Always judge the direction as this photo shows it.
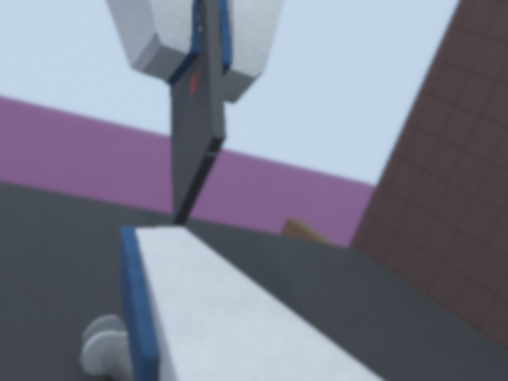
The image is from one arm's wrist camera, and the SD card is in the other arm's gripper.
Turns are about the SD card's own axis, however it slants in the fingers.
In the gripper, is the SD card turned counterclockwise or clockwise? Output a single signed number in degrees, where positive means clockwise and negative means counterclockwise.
-14
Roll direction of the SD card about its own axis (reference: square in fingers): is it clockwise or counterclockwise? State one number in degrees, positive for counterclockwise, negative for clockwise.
14
